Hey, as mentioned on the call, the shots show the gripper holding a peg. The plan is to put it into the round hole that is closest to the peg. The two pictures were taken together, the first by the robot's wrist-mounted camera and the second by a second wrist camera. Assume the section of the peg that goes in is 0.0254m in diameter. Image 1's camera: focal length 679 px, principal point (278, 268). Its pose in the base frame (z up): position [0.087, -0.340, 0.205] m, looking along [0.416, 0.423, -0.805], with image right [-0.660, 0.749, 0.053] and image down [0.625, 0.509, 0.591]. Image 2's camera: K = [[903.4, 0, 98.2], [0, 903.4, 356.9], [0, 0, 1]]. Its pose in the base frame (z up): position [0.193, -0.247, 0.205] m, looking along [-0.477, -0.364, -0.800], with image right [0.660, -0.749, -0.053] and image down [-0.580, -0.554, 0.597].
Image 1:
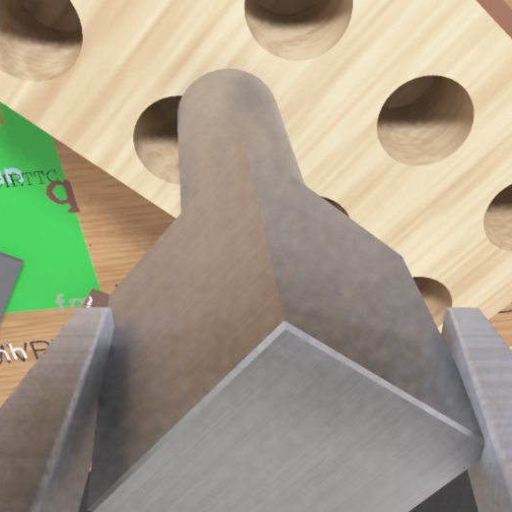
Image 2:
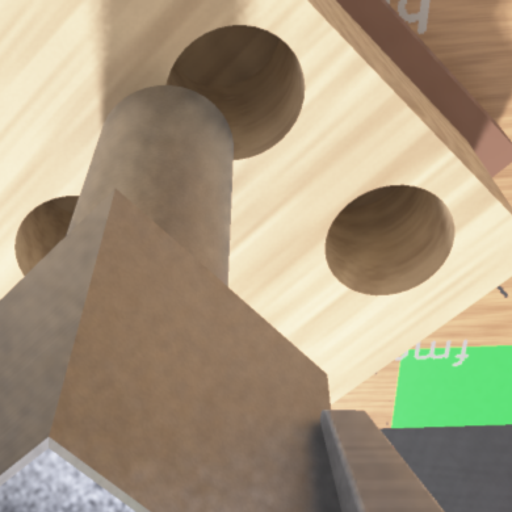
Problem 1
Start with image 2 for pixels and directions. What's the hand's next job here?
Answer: Swing the peg's back end 5 degrees right, pivoting on its tip. Move the peg 13.5 mm right and 6.9 mm towards the camera. Then push it straight in.
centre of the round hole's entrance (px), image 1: (182, 142)
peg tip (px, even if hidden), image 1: (227, 115)
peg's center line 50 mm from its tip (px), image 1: (247, 217)
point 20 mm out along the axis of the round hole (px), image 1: (177, 178)
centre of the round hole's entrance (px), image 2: (234, 95)
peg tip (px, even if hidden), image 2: (166, 147)
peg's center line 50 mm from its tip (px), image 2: (140, 288)
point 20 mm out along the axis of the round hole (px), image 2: (242, 139)
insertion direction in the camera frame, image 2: [0.05, -0.60, 0.80]
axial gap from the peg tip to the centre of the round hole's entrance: 3.5 mm
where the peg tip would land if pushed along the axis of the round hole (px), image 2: (166, 139)
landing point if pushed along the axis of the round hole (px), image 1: (227, 109)
